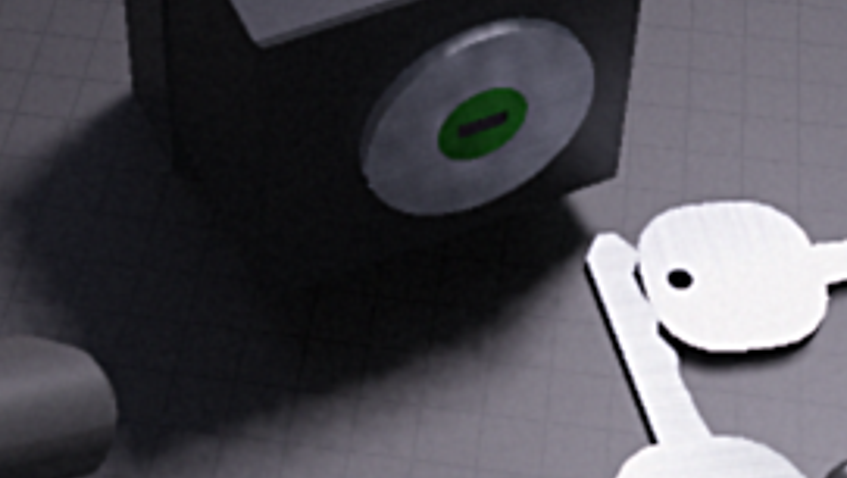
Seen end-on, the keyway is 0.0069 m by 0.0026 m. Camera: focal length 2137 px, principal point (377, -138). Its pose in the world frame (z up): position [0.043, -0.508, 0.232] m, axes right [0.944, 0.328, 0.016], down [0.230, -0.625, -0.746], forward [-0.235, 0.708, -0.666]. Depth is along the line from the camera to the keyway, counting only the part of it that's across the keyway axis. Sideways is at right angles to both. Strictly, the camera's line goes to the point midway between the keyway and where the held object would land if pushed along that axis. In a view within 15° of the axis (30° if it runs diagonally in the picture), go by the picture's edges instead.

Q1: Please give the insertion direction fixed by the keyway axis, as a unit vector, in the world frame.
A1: [-0.69, 0.73, 0.00]
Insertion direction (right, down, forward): [-0.41, -0.61, 0.68]
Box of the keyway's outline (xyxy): [457, 109, 507, 139]

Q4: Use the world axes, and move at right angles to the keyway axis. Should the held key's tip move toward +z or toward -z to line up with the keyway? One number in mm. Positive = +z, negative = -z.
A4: 0
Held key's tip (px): (603, 241)
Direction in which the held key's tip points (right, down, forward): [-0.25, -0.68, 0.69]

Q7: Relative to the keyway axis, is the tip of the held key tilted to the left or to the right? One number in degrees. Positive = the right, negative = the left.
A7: +10

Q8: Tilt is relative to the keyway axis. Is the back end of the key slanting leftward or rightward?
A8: It slants leftward.
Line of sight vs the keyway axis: 55°

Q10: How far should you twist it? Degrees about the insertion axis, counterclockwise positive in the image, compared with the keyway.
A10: +10

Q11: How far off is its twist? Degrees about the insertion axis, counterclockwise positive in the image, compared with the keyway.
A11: -10
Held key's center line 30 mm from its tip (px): (691, 462)

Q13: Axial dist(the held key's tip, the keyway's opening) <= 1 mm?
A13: No
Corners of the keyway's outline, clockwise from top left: (458, 126), (507, 109), (506, 123), (457, 139)
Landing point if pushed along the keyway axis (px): (517, 111)

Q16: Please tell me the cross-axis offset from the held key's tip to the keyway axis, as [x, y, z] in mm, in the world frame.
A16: [-3.5, -3.3, -0.3]
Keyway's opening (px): (482, 124)
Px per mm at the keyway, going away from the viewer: 4.6
